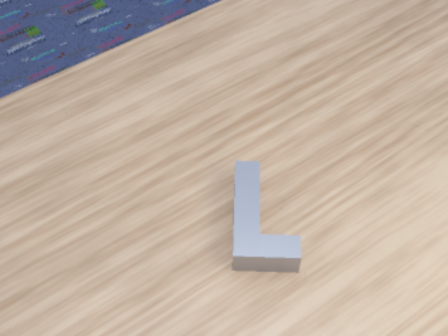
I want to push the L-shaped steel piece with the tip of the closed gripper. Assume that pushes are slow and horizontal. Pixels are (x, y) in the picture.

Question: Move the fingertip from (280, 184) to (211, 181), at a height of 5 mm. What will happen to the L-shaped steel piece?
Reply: It slides, and turns counterclockwise by about 45° (seen from above).
